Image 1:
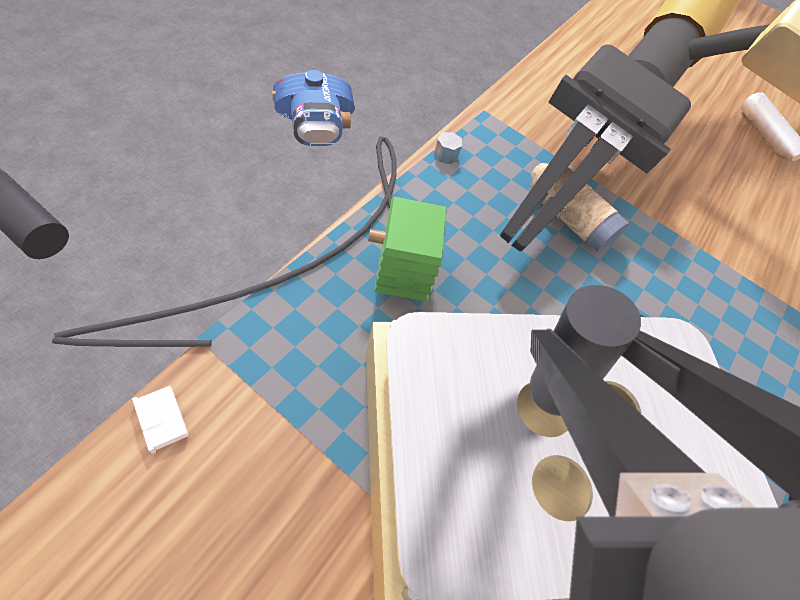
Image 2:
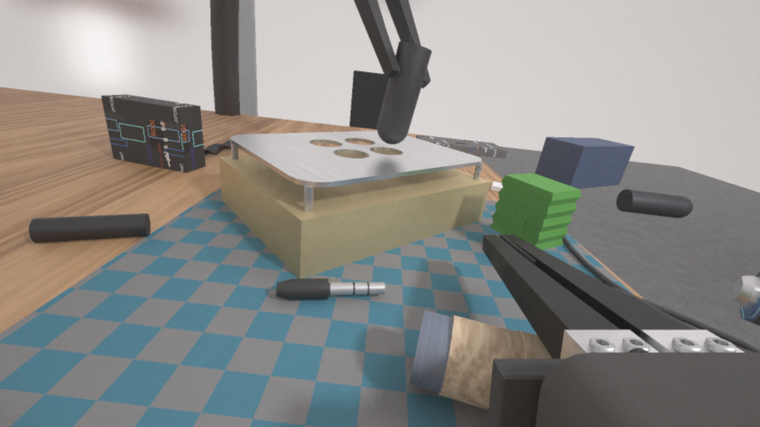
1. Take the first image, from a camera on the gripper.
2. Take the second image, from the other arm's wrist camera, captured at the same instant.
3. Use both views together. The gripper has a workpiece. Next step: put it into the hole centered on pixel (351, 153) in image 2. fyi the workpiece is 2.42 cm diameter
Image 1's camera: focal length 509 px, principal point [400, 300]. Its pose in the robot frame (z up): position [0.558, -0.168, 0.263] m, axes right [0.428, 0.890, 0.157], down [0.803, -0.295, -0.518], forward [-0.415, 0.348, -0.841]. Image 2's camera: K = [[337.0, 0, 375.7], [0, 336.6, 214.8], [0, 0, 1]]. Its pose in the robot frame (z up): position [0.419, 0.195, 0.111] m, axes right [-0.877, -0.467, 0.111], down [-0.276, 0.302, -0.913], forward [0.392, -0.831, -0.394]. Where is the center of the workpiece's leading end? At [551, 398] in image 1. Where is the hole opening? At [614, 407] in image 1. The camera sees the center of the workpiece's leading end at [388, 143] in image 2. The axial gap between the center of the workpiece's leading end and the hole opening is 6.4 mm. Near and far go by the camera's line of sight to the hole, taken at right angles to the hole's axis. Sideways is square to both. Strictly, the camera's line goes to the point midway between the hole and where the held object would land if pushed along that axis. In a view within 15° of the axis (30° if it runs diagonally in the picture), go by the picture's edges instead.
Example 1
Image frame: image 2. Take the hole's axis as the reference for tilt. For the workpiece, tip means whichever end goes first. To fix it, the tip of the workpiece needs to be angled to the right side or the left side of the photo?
It needs to be angled to the right side.

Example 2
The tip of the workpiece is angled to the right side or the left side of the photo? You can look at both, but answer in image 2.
It is angled to the left side.

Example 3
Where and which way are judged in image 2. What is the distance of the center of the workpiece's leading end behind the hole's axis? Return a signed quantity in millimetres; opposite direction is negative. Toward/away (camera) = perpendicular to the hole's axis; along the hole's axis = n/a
19.8

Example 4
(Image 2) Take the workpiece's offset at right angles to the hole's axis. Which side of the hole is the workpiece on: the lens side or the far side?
the far side

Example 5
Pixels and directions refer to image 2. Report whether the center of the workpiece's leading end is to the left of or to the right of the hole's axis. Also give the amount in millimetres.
26.9 mm right

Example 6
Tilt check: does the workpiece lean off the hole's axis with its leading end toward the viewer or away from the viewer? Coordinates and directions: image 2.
toward

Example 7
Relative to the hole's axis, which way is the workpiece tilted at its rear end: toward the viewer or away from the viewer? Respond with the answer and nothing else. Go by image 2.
away
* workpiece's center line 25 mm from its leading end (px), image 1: [567, 373]
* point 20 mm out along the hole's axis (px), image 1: [638, 391]
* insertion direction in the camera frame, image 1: [-0.16, 0.52, 0.84]
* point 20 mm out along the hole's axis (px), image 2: [353, 125]
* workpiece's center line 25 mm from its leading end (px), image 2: [397, 110]
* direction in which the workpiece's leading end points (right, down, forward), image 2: [-0.26, 0.91, 0.33]
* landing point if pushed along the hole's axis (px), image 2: [387, 151]
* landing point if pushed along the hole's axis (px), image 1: [546, 403]

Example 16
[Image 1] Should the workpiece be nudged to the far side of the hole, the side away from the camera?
Yes

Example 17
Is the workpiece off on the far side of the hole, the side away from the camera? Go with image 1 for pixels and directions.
No
